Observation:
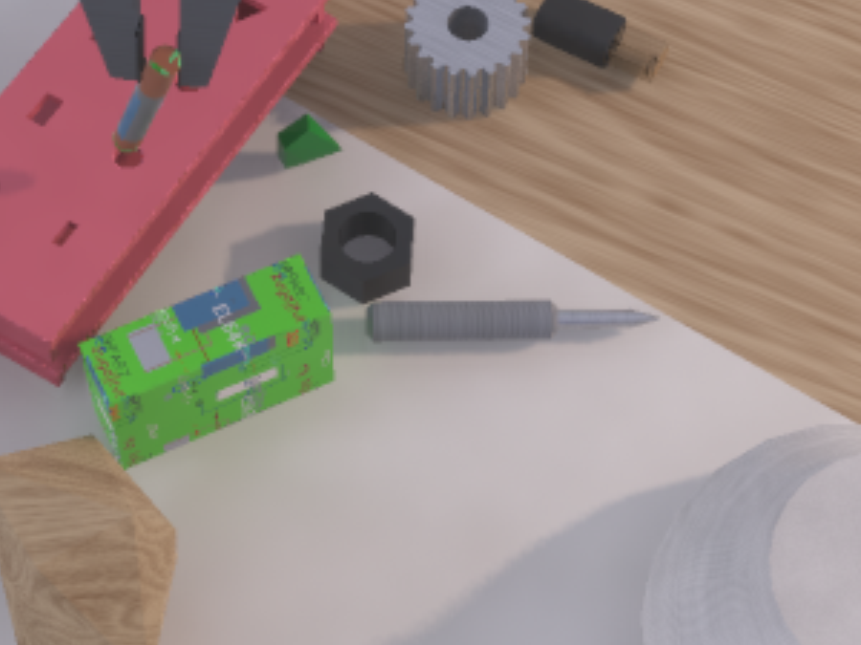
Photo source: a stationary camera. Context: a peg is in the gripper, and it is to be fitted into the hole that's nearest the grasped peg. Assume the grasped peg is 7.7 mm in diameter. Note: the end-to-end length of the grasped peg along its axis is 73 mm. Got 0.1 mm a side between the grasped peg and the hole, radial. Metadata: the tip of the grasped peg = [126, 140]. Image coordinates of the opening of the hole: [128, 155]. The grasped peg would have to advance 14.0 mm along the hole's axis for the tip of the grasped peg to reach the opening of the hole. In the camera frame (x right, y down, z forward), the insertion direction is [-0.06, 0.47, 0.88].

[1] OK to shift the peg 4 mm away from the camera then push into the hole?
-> Not yet. Tilt the peg's tail end 9.8° left and 18.4° away from the camera, pivoting on its lower end. Then make that move, and push it straight in.
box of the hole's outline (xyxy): [113, 143, 142, 167]
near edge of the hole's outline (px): [130, 167]
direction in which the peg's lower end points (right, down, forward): [-0.29, 0.20, 0.94]
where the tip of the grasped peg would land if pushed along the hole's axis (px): [131, 167]
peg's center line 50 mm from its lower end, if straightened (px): [108, 34]
